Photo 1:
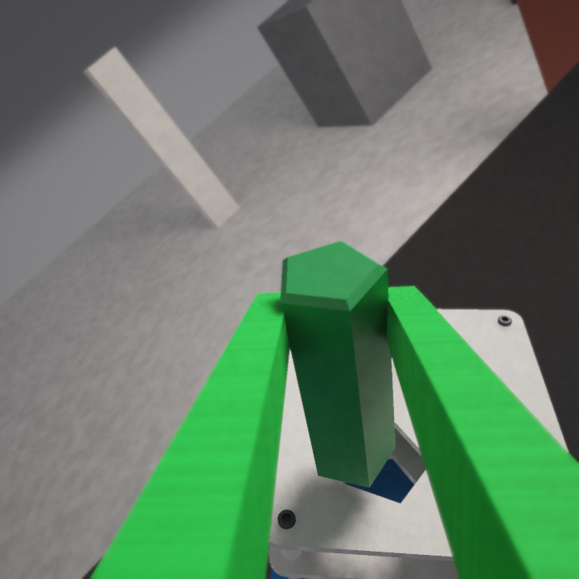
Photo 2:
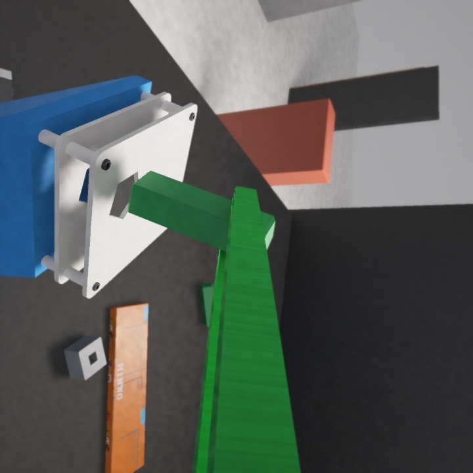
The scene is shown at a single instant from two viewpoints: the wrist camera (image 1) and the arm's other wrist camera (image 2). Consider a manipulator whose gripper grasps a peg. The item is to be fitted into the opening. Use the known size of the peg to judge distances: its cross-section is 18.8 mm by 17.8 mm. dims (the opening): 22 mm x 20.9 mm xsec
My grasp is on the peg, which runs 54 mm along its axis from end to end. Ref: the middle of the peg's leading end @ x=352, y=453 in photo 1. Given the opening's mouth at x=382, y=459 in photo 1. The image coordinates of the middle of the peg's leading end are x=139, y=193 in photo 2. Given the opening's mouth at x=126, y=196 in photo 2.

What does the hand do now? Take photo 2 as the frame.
Swing the peg's tail end 3.5° toward the bottom of the picture and 2.7° away from the viewer, pivoting on its tip. Roll it 4.6° clockwise, as seen from its tail end. Move the peg 0.4 cm toward the bottom of the picture and 0.7 cm away from the viewer. Then push it straight in.
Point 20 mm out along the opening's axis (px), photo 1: x=386, y=408
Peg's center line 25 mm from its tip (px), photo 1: x=342, y=382
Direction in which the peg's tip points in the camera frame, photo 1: [0.15, 0.77, 0.62]
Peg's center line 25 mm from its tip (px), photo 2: x=196, y=215
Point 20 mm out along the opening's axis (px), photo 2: x=168, y=216
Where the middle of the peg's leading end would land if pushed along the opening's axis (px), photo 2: x=122, y=185
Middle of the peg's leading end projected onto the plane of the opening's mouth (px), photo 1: x=352, y=472
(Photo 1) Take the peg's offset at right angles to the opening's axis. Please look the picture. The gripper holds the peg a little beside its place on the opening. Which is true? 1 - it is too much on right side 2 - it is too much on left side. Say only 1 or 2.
2
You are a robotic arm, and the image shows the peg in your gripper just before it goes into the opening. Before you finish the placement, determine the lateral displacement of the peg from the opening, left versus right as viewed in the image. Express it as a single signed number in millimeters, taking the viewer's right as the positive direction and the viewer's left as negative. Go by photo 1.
-7 mm
